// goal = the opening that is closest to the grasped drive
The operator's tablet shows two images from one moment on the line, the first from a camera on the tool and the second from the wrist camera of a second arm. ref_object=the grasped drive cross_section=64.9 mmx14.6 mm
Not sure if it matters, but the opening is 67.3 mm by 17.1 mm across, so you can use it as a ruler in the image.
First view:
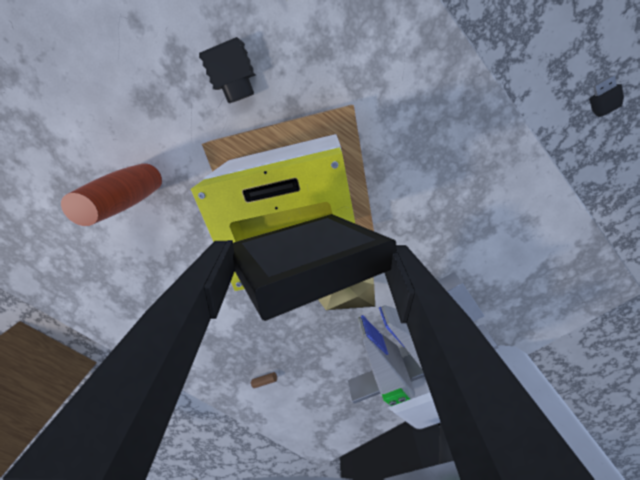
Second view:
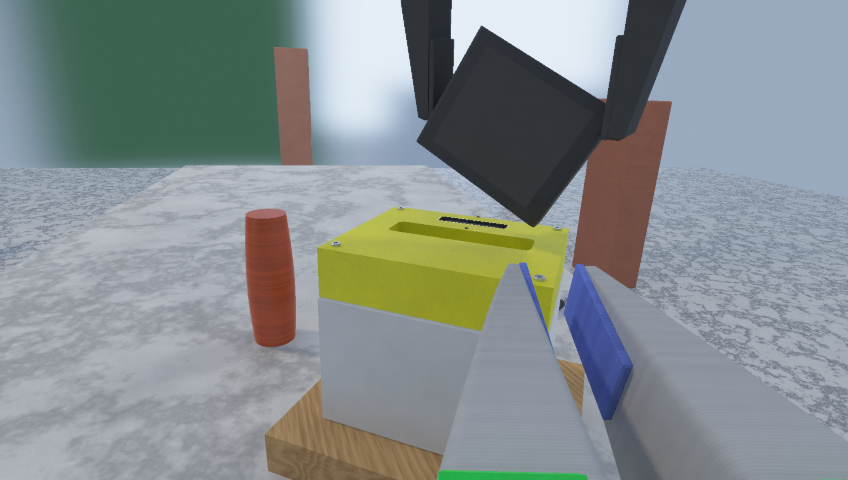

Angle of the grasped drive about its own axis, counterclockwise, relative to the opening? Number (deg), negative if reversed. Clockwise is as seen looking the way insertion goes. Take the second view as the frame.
-6
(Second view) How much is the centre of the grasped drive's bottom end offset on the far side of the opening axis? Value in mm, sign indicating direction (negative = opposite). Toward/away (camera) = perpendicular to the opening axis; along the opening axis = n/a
-1.3
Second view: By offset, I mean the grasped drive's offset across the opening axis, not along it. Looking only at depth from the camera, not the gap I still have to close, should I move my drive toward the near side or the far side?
Toward the far side.
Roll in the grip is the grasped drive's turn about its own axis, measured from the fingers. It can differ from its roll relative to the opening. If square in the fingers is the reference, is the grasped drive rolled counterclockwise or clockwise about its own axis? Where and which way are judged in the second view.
Counterclockwise
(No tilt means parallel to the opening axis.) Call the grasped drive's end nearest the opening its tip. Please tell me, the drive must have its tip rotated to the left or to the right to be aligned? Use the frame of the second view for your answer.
To the right.
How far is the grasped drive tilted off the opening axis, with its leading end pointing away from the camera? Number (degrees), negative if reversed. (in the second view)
7
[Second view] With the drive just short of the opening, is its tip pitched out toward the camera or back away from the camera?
Back away from the camera
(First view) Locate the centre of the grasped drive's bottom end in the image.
[286, 239]
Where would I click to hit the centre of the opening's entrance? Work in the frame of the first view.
[281, 224]
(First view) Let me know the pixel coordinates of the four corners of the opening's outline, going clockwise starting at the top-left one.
[227, 222], [329, 200], [335, 225], [236, 245]
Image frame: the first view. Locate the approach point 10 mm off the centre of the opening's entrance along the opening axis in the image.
[279, 230]
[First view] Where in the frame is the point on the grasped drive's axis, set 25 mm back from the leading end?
[304, 254]
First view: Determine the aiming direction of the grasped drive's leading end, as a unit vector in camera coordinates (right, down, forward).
[-0.44, -0.27, 0.85]
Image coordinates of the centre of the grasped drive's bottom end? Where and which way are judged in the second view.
[477, 181]
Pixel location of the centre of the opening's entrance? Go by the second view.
[459, 234]
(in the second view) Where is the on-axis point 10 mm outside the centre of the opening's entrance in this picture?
[461, 213]
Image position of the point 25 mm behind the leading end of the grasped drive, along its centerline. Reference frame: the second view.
[508, 132]
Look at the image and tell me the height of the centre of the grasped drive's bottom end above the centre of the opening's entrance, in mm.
25.7
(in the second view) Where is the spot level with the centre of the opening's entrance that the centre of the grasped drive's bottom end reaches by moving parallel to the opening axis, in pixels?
[473, 236]
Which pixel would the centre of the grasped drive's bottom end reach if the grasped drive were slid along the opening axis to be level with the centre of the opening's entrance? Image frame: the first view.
[290, 221]
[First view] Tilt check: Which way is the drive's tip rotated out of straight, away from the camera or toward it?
The tip is rotated 16° away from the camera.
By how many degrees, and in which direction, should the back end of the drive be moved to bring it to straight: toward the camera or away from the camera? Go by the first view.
16°, away from the camera
